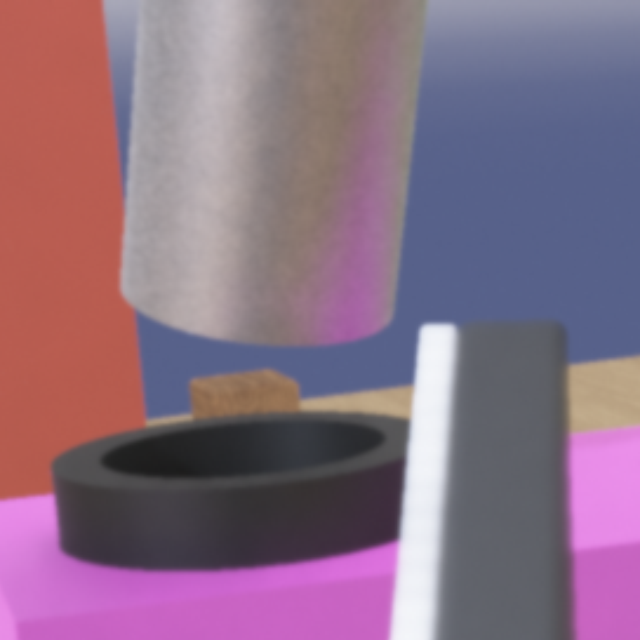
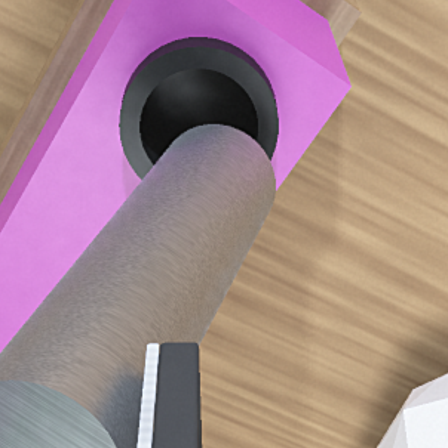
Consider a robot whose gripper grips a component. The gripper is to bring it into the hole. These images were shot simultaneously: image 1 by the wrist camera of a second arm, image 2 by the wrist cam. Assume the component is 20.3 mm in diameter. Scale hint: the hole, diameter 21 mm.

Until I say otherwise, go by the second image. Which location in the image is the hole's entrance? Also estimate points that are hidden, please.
[199, 129]
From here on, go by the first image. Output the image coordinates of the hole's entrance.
[243, 448]
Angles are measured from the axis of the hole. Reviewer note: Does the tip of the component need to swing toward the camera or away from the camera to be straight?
The tip needs to swing 11° toward the camera.
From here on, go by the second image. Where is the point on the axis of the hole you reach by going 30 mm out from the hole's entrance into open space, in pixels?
[198, 198]
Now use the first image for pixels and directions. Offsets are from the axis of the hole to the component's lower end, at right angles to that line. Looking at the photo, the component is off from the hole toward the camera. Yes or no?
No
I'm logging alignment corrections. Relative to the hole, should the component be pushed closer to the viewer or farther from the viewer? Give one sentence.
It should be pushed closer to the viewer.
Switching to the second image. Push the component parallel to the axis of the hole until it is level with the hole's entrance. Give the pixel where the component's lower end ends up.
[217, 160]
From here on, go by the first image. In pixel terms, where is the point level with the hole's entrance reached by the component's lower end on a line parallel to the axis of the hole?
[270, 430]
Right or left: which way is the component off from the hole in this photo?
It's off to the right.
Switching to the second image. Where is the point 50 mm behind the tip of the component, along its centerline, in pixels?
[125, 322]
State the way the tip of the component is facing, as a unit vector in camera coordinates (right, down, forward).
[0.25, -0.58, 0.77]
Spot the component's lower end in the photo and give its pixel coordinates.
[217, 183]
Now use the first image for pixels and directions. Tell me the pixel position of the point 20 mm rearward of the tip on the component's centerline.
[281, 34]
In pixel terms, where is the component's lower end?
[258, 297]
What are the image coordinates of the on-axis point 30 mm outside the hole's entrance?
[205, 32]
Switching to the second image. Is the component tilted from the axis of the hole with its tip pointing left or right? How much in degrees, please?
right, 15°
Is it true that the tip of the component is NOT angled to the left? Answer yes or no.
yes
